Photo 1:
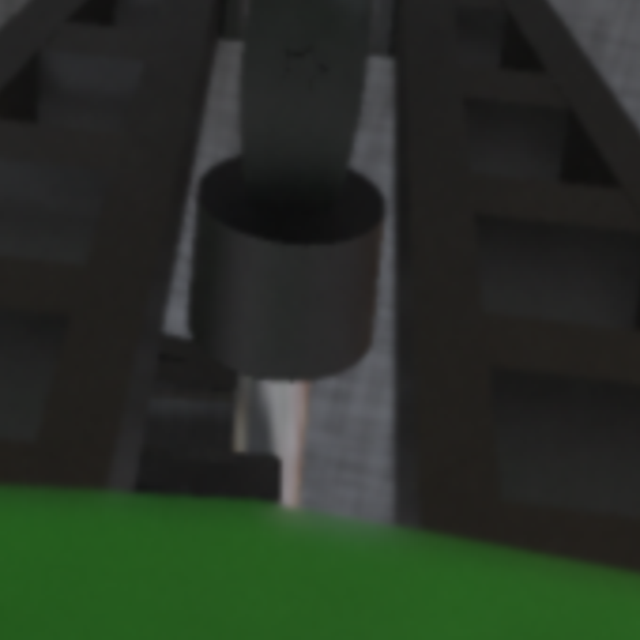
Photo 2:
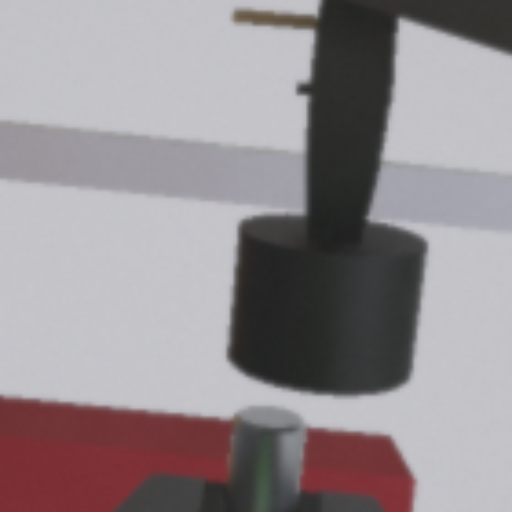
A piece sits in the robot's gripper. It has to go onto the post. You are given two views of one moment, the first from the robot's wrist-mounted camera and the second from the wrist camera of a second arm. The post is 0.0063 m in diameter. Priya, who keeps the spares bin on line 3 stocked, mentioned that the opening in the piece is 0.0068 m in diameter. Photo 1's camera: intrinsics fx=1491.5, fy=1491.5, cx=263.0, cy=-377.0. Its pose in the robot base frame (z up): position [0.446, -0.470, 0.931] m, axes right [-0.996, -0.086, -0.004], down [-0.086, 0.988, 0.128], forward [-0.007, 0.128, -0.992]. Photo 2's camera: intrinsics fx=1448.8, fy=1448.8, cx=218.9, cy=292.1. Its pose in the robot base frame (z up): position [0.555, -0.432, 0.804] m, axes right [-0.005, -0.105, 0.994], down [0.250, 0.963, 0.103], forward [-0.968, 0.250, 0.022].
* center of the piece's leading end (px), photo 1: (279, 327)
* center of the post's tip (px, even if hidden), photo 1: (276, 355)
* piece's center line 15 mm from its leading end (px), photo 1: (295, 155)
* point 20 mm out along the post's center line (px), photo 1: (296, 133)
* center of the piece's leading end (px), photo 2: (318, 366)
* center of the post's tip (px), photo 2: (270, 416)
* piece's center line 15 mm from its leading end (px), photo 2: (337, 192)
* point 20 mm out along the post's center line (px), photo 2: (293, 185)
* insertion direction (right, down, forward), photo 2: [-0.09, 0.96, 0.25]
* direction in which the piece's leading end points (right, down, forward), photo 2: [-0.09, 0.96, 0.25]
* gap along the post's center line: 4.8 mm
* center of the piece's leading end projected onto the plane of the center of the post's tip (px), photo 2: (313, 420)
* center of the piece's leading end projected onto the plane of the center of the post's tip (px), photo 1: (274, 381)
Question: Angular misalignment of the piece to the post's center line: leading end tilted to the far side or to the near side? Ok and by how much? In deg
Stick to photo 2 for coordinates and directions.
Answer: 0 degrees
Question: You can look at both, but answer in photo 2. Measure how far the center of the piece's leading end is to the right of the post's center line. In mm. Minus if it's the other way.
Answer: 3.7
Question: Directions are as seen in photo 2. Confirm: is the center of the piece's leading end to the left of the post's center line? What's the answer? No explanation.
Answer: no
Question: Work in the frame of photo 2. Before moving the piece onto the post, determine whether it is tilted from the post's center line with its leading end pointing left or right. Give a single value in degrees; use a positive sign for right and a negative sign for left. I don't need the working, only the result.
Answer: 0
